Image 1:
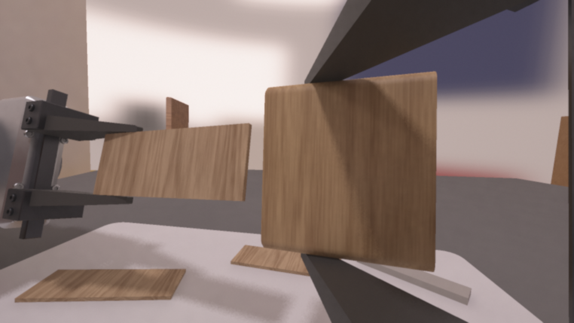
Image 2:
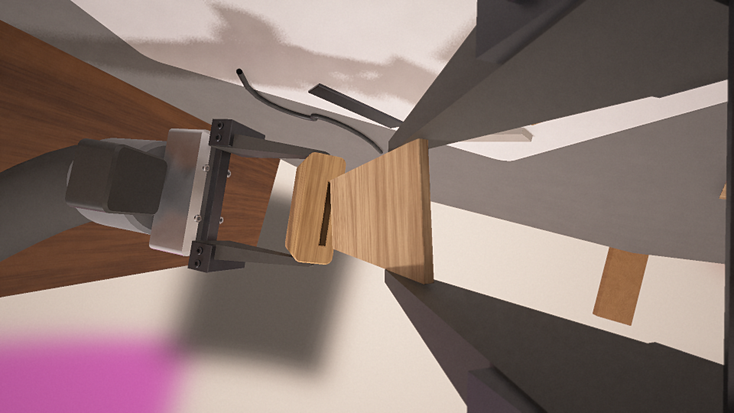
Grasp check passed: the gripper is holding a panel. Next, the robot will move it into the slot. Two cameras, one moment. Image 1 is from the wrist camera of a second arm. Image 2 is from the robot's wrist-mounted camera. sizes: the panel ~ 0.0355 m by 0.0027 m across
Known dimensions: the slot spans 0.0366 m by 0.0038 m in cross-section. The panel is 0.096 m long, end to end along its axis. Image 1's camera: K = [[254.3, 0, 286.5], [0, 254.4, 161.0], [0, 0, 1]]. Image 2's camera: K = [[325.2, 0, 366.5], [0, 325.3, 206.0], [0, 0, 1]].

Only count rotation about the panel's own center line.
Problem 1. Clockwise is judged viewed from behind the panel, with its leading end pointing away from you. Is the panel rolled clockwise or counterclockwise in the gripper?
counterclockwise

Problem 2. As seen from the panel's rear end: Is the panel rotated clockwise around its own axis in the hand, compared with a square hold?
no

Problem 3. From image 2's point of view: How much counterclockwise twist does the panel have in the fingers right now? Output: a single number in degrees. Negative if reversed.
4
